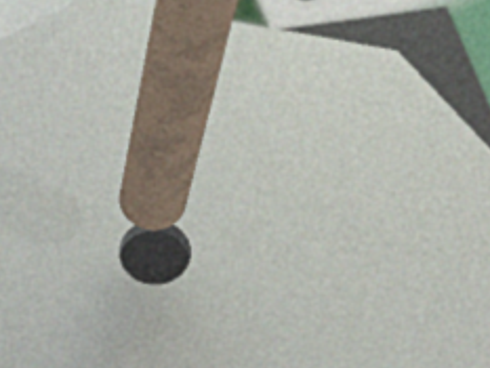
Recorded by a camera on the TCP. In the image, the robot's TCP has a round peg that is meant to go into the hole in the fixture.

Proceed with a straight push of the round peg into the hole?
No. Swing the round peg's tail end 2.8 degrees left, pivoting on its tip. Shift the round peg 1 mm right and 1 mm away from the camera. Then push it straight in.
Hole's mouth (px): (155, 251)
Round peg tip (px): (152, 200)
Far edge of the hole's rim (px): (159, 219)
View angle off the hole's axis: 28.7 degrees
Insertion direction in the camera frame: [-0.16, 0.67, 0.72]
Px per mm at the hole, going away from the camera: 7.4
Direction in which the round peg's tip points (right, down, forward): [-0.21, 0.69, 0.70]
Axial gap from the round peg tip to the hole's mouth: 13 mm
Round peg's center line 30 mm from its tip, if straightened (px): (172, 44)
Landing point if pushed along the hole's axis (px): (145, 254)
